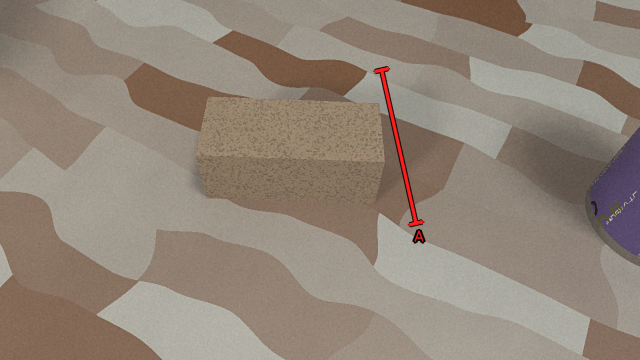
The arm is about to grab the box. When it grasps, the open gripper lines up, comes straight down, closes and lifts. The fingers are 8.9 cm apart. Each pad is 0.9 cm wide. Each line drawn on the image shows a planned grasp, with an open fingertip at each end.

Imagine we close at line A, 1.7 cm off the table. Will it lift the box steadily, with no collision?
No
